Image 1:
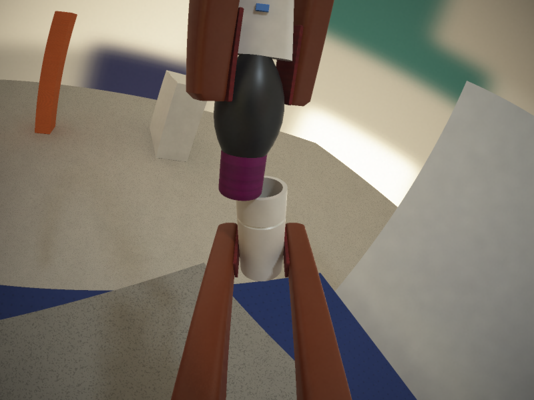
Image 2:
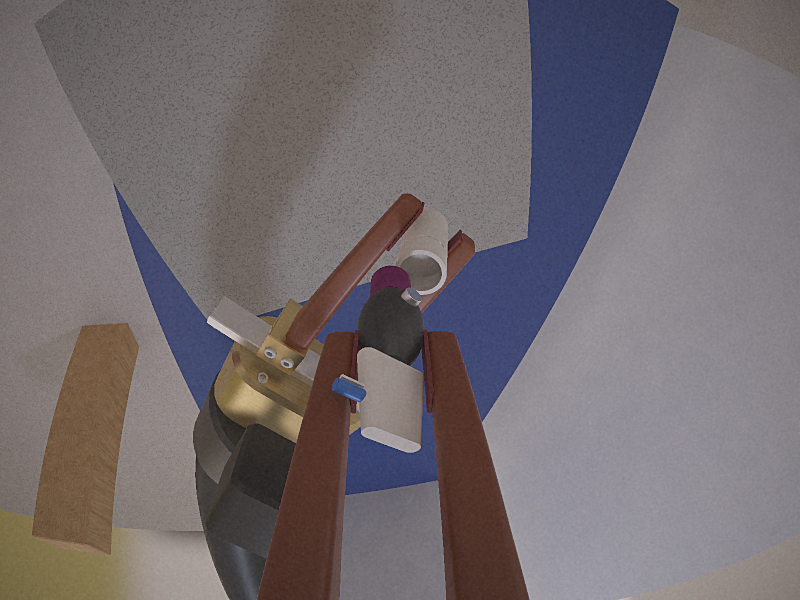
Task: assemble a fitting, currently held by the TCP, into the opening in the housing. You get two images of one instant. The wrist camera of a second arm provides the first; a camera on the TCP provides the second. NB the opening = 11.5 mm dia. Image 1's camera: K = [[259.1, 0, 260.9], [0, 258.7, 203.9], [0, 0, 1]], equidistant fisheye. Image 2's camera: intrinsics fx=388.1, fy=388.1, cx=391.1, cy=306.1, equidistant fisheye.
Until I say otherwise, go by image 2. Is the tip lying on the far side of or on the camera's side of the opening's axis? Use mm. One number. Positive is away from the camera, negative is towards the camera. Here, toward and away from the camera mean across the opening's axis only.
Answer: 3.3
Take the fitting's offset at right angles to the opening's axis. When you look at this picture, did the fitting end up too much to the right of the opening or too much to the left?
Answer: left
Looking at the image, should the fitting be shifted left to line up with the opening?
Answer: No
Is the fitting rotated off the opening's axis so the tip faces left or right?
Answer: Left
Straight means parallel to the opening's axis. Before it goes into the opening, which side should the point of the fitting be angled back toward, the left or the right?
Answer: It should be angled back toward the right.
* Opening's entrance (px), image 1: (261, 186)
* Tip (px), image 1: (240, 191)
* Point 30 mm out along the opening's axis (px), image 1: (261, 71)
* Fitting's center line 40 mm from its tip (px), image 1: (260, 20)
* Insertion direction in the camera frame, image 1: [0.00, 0.85, 0.53]
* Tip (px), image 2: (390, 281)
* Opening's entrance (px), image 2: (420, 273)
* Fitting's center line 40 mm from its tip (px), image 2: (391, 397)
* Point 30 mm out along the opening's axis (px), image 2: (408, 347)
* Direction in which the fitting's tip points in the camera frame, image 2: [-0.01, -0.60, 0.80]
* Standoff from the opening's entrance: 2.1 mm
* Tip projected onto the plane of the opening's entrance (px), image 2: (391, 277)
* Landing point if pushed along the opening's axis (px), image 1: (240, 198)
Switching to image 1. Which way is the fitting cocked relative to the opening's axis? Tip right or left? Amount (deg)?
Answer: Left, 7.5°
